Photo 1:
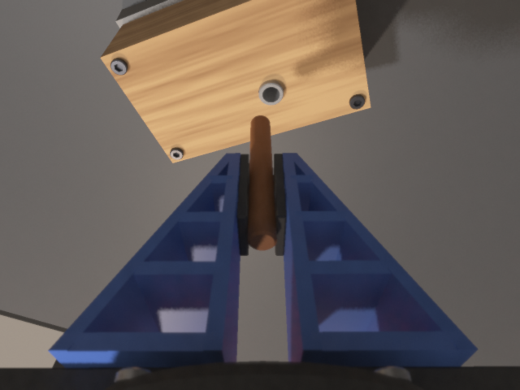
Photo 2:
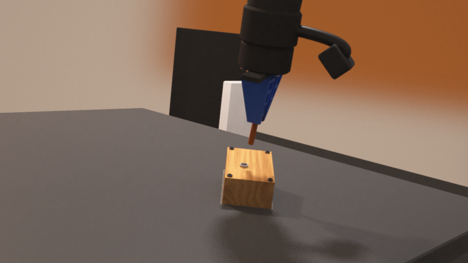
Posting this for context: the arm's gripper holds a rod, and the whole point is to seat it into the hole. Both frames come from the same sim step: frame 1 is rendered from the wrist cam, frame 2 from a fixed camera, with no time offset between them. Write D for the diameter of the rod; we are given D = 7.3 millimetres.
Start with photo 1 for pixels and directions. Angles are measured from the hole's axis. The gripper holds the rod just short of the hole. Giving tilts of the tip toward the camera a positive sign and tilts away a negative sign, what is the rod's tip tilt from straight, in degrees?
-5°

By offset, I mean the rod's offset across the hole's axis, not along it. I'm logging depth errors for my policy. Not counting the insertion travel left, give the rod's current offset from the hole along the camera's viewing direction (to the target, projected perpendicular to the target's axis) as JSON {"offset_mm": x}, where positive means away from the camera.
{"offset_mm": -3.9}

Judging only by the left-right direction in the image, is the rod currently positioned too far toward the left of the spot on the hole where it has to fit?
Yes

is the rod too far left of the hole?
yes
